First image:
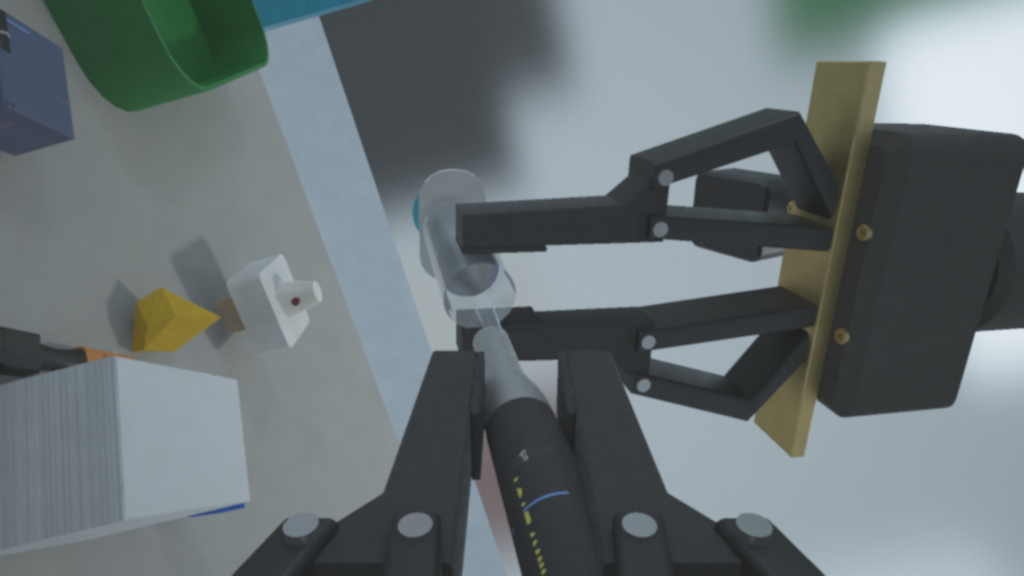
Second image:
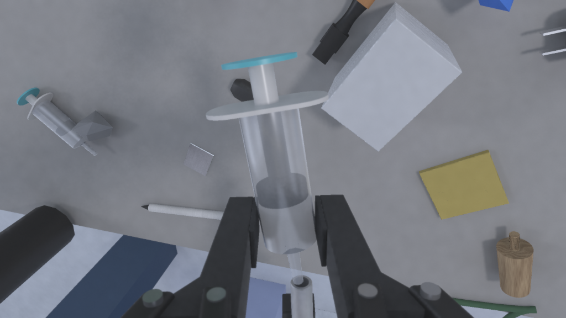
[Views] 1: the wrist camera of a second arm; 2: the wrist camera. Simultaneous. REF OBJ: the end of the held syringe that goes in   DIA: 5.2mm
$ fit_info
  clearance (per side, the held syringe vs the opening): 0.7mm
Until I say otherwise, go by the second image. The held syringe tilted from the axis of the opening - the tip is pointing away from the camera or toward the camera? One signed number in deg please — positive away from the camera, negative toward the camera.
-2.9
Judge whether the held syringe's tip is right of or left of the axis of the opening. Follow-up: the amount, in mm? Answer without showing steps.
Left, 1.2 mm
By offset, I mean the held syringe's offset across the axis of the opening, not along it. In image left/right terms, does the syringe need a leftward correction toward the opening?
No
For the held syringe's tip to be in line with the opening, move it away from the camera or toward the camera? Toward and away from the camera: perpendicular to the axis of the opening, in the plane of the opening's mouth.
Away
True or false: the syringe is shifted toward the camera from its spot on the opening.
True
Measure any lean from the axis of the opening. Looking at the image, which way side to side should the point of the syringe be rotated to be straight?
Left
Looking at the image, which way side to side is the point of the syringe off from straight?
Right
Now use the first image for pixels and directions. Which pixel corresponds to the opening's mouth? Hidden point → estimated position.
x=490, y=341
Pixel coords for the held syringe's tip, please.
x=495, y=334
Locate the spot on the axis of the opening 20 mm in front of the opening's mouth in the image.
x=480, y=311
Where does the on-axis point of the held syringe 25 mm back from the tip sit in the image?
x=477, y=290
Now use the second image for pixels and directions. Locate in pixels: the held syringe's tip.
x=298, y=281
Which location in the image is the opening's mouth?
x=301, y=281
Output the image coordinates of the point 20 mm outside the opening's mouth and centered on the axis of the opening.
x=300, y=242
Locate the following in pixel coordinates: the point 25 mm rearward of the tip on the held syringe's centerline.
x=289, y=228
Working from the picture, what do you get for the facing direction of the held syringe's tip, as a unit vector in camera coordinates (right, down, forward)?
[0.16, 0.93, 0.32]
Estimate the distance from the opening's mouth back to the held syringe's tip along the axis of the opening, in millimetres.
1.6 mm
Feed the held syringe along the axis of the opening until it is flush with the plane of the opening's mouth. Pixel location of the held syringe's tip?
x=298, y=284
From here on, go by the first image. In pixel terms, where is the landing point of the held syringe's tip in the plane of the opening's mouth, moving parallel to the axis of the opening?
x=496, y=336
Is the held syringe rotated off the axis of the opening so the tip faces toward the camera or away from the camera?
Away
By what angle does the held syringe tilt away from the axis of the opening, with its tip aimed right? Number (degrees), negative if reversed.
0.7
